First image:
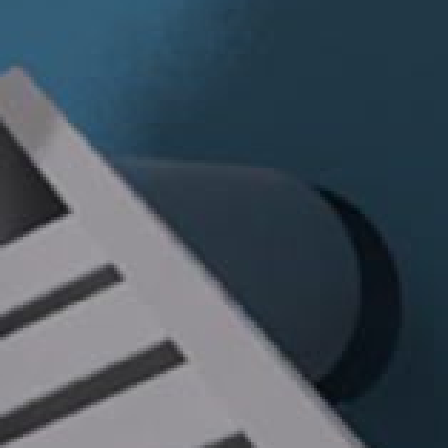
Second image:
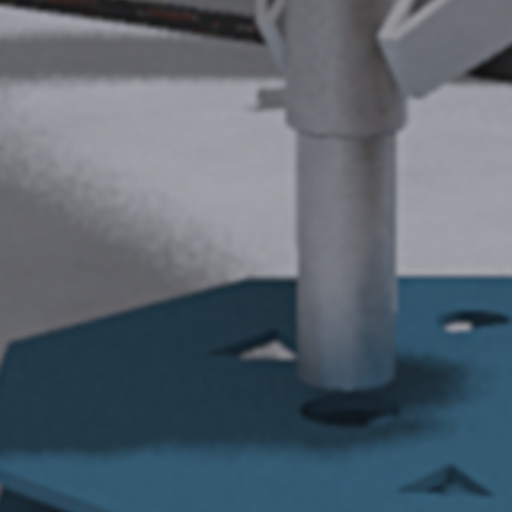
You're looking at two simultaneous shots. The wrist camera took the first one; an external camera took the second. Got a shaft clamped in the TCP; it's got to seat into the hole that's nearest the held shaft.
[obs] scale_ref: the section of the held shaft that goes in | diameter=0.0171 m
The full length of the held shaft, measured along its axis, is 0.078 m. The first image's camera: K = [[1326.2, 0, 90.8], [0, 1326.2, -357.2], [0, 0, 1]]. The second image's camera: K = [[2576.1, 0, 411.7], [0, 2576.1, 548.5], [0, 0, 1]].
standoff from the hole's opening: 7 mm
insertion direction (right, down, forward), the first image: [0.43, 0.35, 0.83]
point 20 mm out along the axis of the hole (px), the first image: (218, 308)
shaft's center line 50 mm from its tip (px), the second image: (346, 88)
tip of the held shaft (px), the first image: (258, 278)
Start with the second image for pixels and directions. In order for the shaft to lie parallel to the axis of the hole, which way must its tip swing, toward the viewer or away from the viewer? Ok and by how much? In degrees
0°
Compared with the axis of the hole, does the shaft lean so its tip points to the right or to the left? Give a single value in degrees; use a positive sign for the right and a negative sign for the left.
0
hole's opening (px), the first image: (300, 294)
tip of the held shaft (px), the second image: (346, 373)
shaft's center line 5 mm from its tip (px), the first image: (237, 281)
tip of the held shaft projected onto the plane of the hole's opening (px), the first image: (285, 274)
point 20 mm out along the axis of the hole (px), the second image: (349, 300)
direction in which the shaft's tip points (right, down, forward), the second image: [-0.01, 0.93, 0.38]
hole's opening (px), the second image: (349, 410)
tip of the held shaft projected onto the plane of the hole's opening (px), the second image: (346, 413)
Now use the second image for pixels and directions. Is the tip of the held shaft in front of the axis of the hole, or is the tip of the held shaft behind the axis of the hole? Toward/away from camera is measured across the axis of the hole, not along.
in front
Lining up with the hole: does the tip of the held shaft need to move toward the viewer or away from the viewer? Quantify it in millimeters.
away, 2 mm
